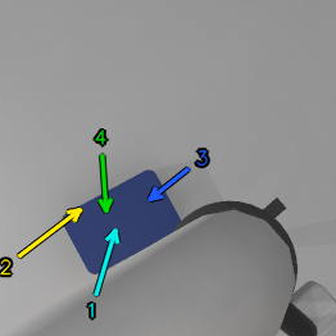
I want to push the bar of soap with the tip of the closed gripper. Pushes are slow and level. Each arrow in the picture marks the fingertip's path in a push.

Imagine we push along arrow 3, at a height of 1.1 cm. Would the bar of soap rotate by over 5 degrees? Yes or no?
No
